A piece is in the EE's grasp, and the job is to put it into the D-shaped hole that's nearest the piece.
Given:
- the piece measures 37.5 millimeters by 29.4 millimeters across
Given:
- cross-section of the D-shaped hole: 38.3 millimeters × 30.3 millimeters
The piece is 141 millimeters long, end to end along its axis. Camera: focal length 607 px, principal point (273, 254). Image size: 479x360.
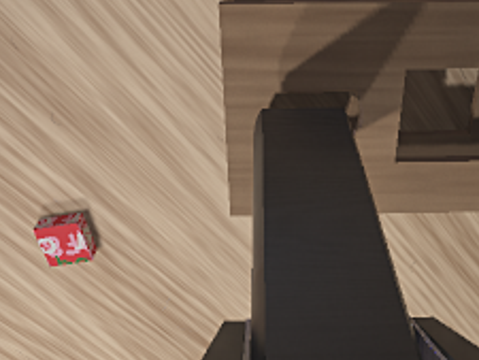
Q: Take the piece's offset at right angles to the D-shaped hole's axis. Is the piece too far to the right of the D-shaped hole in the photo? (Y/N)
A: N

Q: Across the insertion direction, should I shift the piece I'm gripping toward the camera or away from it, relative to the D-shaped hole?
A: I should shift it away from the camera.
